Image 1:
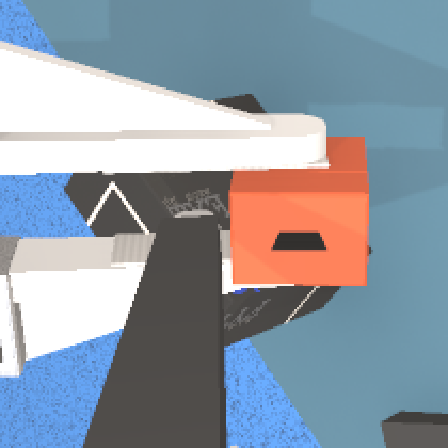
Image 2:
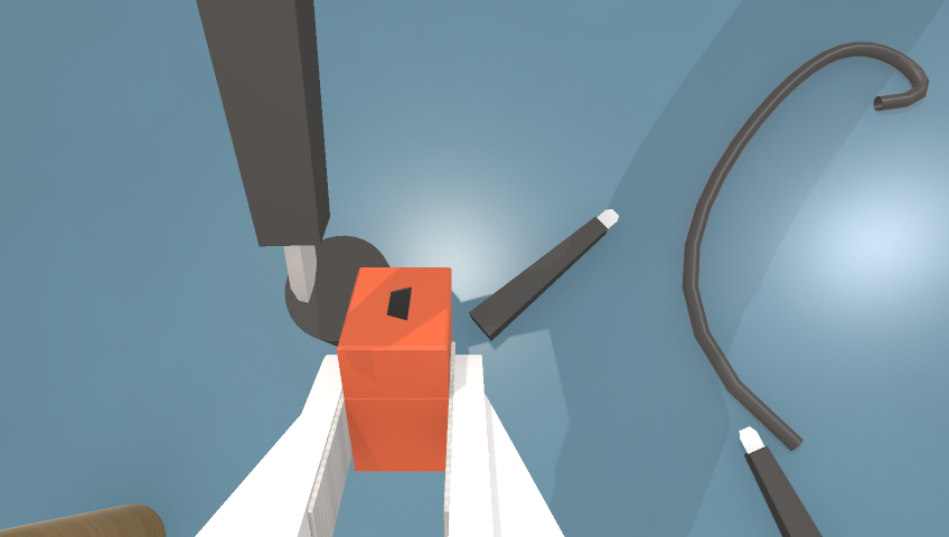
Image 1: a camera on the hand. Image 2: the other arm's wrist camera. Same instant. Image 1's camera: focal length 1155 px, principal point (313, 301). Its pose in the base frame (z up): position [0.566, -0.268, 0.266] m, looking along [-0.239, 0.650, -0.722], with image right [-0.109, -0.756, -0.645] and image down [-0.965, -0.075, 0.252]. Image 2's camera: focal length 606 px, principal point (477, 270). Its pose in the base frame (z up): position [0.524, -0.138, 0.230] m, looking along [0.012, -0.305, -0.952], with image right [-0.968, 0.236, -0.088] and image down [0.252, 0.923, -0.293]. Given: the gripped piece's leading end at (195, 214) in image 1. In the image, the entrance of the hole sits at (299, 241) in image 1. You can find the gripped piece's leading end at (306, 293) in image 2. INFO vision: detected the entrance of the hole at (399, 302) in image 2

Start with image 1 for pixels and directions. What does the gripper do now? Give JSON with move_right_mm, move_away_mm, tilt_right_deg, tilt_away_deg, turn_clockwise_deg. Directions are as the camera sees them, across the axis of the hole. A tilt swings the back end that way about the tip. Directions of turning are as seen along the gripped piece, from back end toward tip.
{"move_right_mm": 14.1, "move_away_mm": 6.3, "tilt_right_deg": -3, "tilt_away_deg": 1, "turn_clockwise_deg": 3}
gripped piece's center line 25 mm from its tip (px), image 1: (183, 304)
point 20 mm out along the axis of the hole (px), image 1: (295, 307)
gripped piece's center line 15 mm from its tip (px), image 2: (286, 165)
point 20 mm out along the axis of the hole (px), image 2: (389, 169)
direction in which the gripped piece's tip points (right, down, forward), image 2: [-0.01, 0.86, 0.50]
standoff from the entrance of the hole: 10.8 mm
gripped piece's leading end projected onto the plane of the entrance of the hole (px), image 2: (319, 366)
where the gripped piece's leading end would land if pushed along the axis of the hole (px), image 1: (203, 183)
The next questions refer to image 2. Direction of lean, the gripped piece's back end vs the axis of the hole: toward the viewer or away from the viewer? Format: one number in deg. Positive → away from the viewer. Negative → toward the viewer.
3
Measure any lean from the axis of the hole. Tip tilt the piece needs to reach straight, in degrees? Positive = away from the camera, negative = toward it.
+3°
